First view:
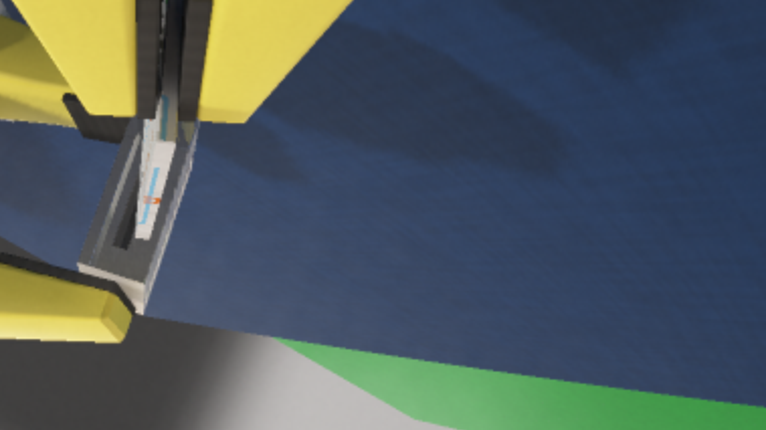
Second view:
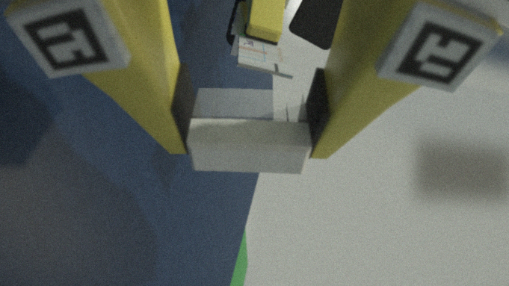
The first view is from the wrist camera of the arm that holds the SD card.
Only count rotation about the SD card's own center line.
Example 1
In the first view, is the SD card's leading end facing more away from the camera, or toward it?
away
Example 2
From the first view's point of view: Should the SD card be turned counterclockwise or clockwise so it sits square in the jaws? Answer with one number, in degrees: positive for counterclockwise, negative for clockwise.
1
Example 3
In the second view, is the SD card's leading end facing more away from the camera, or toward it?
toward
